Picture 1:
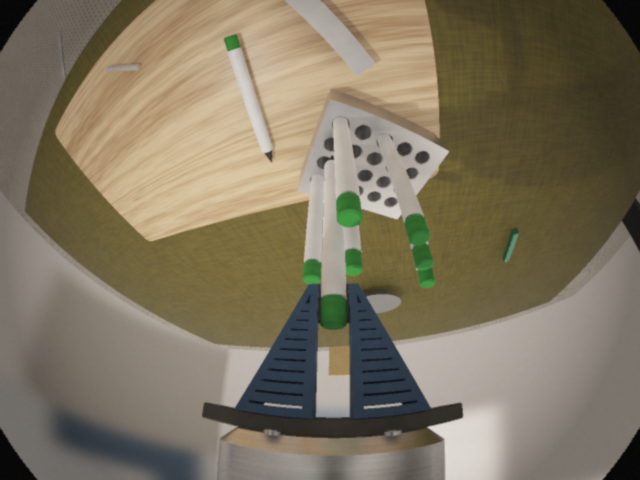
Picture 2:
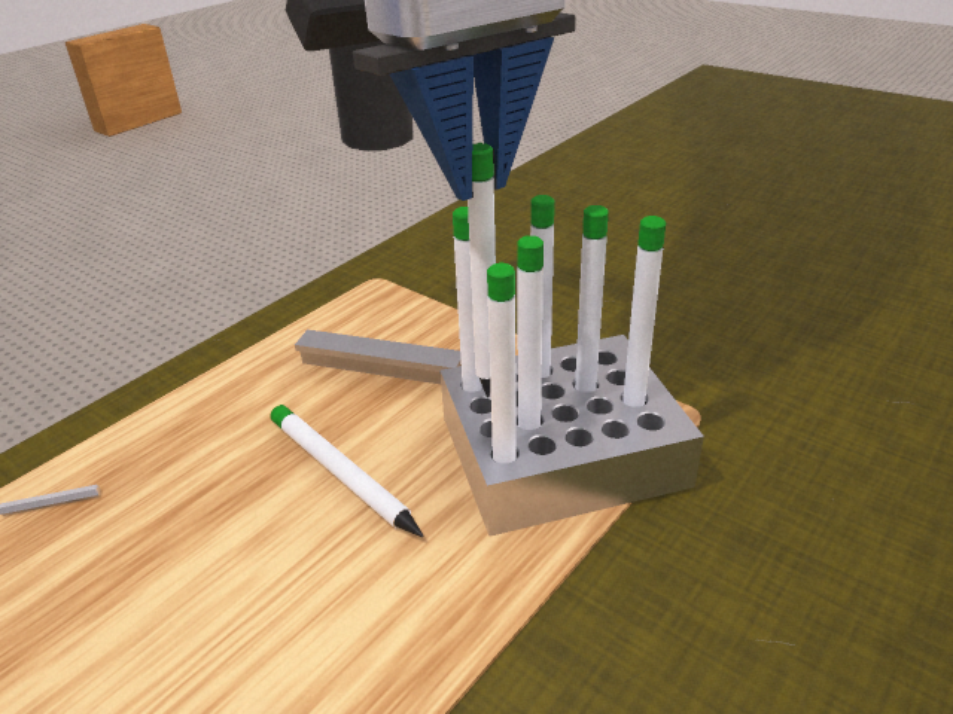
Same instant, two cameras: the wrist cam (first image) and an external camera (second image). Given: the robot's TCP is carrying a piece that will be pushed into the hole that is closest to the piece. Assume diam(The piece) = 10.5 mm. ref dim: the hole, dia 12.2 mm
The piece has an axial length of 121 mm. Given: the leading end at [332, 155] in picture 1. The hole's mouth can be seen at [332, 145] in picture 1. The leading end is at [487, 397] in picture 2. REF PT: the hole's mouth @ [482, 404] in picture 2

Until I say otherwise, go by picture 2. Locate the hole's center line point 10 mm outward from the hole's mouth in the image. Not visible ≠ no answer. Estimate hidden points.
[481, 388]
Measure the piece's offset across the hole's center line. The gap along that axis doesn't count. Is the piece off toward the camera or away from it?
toward
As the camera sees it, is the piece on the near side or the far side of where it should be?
the near side
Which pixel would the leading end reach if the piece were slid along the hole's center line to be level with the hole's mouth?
[488, 409]
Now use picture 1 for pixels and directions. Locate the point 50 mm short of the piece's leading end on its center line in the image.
[332, 200]
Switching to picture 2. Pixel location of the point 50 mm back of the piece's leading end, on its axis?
[484, 306]
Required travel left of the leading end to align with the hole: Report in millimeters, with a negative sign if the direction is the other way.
2.6
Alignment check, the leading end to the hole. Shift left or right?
left
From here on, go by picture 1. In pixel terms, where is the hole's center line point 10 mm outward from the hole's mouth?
[332, 151]
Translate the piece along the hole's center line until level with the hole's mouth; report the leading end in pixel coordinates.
[332, 150]
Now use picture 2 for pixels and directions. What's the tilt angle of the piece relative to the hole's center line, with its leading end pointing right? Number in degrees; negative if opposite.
0
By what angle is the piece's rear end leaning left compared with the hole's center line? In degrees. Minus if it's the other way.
0
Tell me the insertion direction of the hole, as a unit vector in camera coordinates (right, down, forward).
[0.04, 0.81, 0.58]
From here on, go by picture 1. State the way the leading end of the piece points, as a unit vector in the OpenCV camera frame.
[0.03, -0.78, 0.62]
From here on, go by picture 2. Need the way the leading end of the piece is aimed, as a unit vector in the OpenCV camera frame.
[0.04, 0.81, 0.58]
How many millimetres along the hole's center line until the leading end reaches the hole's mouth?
7.7 mm
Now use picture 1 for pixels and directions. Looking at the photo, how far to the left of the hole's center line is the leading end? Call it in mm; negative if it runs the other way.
0.2
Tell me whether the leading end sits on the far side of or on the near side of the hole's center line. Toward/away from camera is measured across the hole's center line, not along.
far side
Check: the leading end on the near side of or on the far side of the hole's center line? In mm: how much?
far side, 4.7 mm
